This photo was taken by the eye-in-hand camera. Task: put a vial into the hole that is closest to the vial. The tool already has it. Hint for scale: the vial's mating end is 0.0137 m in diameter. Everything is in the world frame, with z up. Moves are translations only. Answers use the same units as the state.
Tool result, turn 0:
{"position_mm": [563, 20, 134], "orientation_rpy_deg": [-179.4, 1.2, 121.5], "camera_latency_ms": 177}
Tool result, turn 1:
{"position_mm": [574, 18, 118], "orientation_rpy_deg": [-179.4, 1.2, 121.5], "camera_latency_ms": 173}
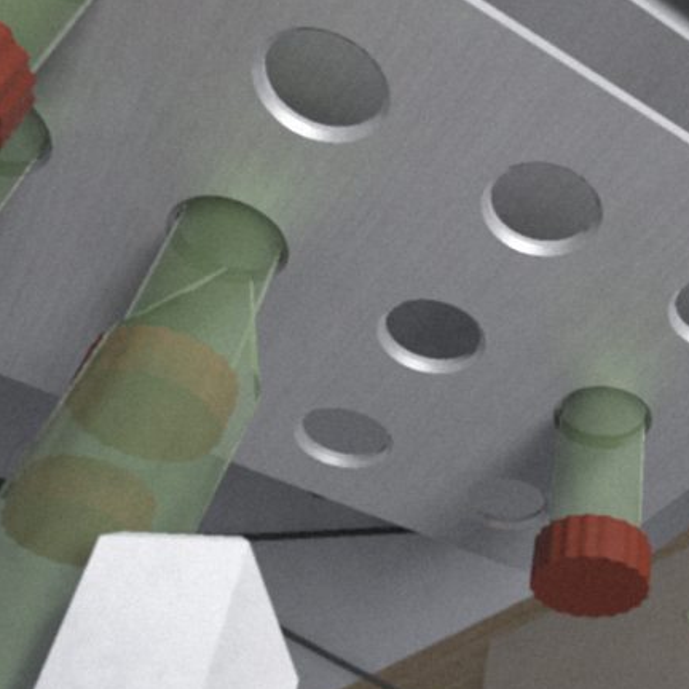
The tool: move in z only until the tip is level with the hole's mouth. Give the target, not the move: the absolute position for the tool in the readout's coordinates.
[574, 18, 84]
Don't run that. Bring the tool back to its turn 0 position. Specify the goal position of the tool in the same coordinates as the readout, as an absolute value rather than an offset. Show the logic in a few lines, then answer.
Now at [574, 18, 118]
Move by [-11, 2, 16]
x: 574 - 11 = 563
y: 18 + 2 = 20
z: 118 + 16 = 134
So: [563, 20, 134]
